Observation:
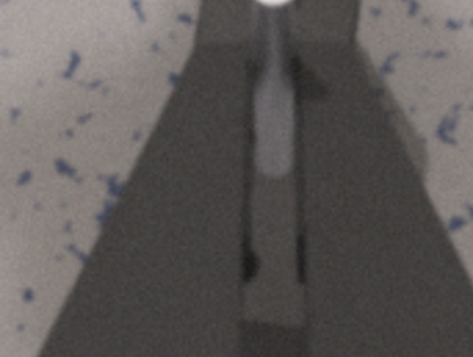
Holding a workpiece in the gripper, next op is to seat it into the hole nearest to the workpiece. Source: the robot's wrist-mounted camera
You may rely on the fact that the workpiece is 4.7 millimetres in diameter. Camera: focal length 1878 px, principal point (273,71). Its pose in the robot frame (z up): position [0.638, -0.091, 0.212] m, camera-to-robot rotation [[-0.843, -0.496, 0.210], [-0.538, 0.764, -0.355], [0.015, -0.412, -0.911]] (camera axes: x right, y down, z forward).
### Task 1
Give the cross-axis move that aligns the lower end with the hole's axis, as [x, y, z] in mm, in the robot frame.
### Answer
[3.6, 2.3, 0.0]

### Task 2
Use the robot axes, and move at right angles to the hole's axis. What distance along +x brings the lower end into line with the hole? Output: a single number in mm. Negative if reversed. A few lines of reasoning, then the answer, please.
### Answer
Move right ≈ -4.2 mm, along [-0.85, -0.53, 0.00]
Move farther from the camera ≈ -0.1 mm, along [0.53, -0.85, 0.00]
x: -4.2 × -0.85 + -0.1 × 0.53 = 3.5 mm
=> 3.5

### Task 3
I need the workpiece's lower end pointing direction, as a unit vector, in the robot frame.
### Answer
[-0.04, 0.03, -1.00]

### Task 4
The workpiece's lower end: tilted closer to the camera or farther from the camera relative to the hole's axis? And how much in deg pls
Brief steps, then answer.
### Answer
If it were straight, the workpiece would be seen about 22° from end-on
It's seen about 24° from end-on
Its back end leans 24 - 22 = 2° farther from the camera, so its lower end points closer to the camera
=> Closer, 2°

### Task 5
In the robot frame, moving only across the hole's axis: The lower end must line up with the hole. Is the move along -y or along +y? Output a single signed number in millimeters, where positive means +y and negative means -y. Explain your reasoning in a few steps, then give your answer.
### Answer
Move right ≈ -4.2 mm, along [-0.85, -0.53, 0.00]
Move farther from the camera ≈ -0.1 mm, along [0.53, -0.85, 0.00]
y: -4.2 × -0.53 + -0.1 × -0.85 = 2.3 mm
=> 2.3

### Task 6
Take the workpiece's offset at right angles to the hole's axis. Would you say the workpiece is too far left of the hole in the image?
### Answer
No

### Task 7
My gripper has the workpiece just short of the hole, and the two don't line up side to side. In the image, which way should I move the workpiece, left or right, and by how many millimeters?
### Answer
Left, 4.2 mm

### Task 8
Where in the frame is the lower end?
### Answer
(273,160)

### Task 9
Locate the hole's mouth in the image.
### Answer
(241,264)

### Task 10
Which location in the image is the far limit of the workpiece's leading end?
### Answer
(274,144)

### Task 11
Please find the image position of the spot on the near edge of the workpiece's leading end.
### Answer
(273,177)

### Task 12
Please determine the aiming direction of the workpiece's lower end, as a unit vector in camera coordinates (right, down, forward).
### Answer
[0.00, 0.46, 0.89]

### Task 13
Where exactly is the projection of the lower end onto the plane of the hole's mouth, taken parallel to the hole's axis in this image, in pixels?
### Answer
(269,264)
